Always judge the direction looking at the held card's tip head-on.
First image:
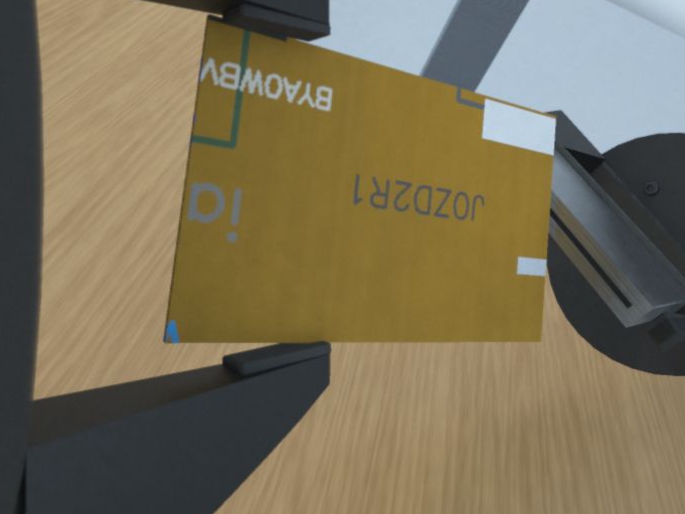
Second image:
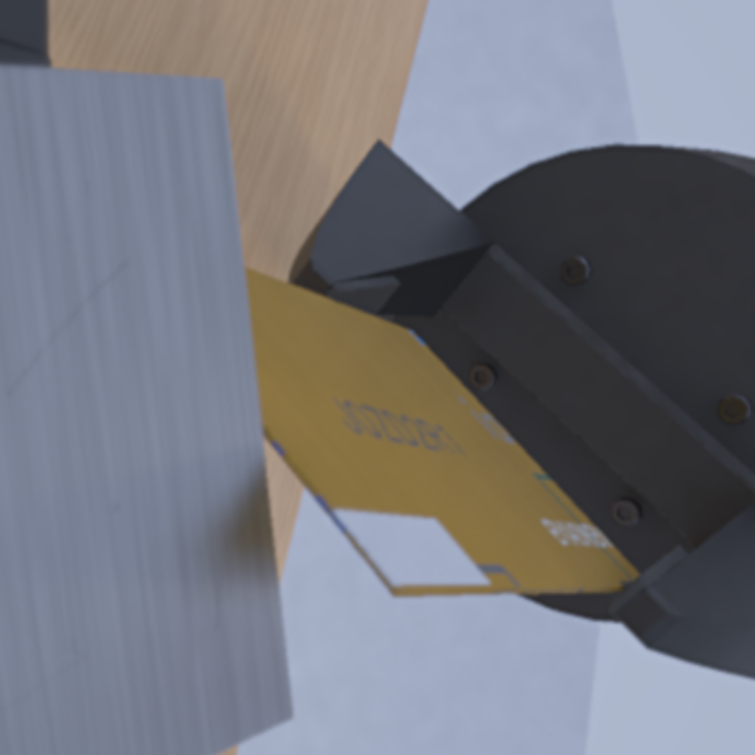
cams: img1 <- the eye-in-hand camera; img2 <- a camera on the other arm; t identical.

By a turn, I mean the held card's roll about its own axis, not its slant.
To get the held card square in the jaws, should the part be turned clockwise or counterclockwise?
counterclockwise
